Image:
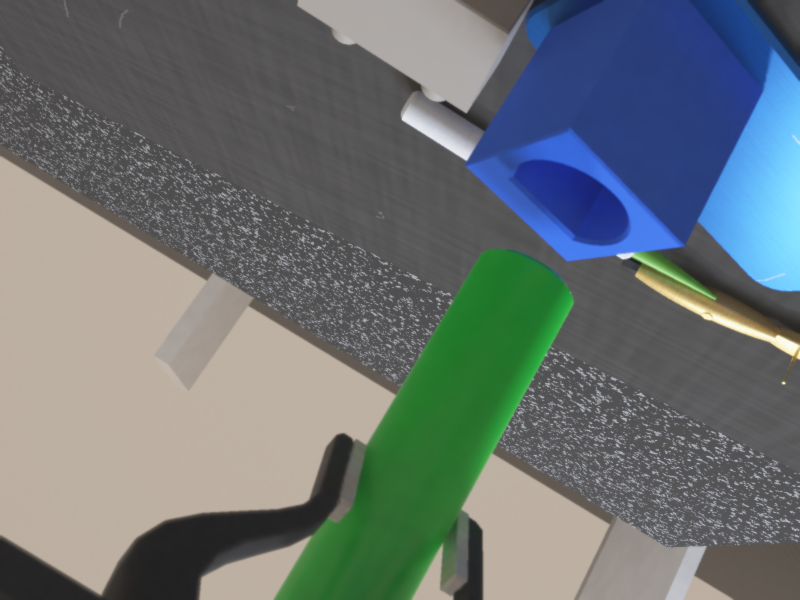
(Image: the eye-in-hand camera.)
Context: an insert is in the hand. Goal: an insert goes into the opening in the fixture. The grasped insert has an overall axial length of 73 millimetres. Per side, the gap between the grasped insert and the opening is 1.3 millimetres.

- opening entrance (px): x=567, y=204
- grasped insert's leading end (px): x=527, y=277
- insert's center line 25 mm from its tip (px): x=461, y=392
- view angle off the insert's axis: 66 degrees
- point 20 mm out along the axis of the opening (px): x=514, y=297
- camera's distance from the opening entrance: 14.6 cm
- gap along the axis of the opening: 10.6 mm
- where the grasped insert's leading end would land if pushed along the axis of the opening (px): x=553, y=232
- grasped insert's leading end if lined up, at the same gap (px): x=540, y=252
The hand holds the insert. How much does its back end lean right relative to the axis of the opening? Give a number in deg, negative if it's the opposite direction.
0
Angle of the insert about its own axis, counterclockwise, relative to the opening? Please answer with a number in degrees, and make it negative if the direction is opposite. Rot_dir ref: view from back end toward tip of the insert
-1
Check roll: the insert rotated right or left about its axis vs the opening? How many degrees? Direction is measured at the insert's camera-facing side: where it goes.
right, 1 degree
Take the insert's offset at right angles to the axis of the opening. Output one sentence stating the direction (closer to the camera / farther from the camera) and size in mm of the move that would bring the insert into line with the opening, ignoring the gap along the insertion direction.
Move it 11.4 mm closer to the camera.
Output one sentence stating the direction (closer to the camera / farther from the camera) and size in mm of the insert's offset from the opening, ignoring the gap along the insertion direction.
The insert is 11.4 mm farther from the camera.
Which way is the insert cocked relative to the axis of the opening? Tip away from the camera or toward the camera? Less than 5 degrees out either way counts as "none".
none
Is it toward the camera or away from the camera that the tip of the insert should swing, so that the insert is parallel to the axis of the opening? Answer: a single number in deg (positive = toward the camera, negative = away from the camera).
0
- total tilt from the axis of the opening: 0 degrees
